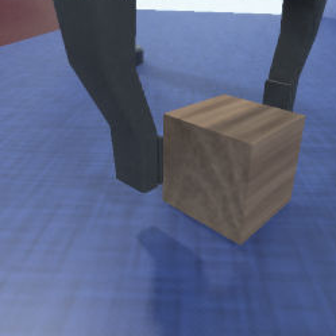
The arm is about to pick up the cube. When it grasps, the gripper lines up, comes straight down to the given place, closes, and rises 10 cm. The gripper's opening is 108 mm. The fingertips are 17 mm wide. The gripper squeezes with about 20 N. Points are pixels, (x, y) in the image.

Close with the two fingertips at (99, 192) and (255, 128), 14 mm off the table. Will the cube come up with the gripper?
Yes
